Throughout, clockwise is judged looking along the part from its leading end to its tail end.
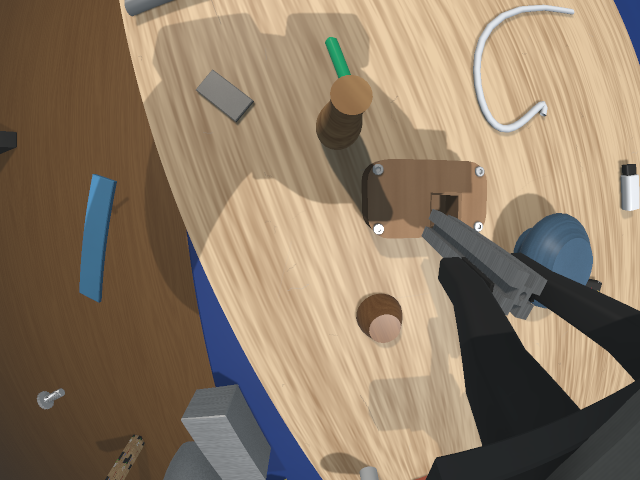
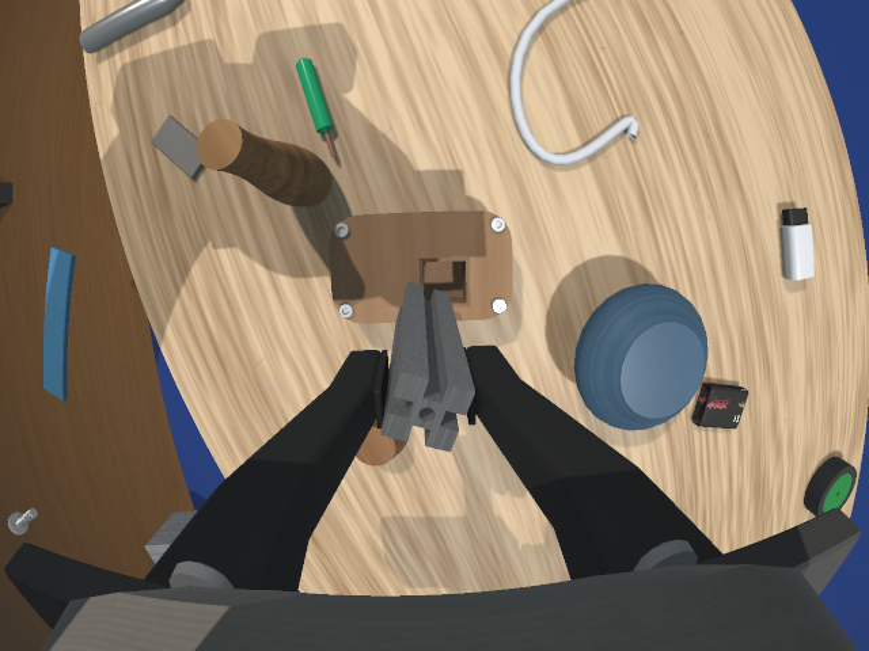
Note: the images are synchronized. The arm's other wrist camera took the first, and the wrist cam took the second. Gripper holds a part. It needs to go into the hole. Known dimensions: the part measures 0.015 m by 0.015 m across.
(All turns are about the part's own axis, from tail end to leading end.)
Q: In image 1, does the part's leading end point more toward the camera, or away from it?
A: Away
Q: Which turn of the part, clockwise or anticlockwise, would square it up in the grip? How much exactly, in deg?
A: Clockwise, 20 degrees
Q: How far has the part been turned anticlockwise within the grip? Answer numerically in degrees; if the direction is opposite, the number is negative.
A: 20
